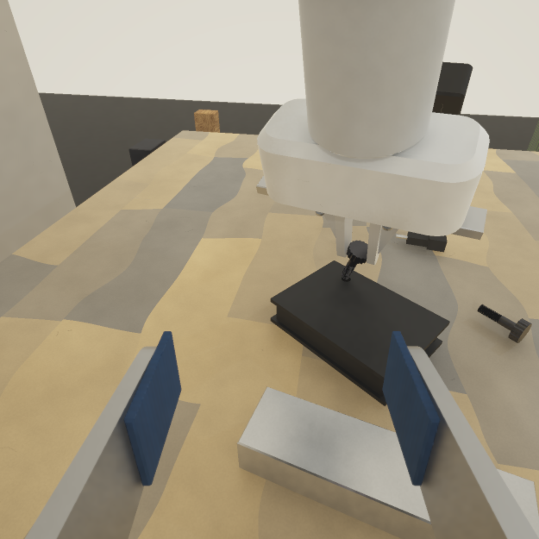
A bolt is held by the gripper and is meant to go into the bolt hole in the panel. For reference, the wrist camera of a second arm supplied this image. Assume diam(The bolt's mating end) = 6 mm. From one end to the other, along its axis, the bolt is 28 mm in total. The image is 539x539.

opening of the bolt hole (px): (346, 278)
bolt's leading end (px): (345, 275)
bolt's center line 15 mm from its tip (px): (352, 262)
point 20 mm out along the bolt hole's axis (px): (349, 253)
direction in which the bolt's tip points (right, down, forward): [-0.19, 0.59, 0.79]
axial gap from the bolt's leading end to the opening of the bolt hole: 1 mm
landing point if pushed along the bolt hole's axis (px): (345, 276)
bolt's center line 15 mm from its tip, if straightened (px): (347, 256)

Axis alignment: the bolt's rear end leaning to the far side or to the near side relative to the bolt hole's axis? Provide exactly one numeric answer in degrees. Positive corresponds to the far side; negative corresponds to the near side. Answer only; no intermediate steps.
-16

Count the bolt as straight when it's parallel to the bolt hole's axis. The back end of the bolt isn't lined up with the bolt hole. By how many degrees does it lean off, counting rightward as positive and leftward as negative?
+14°
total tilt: 21°
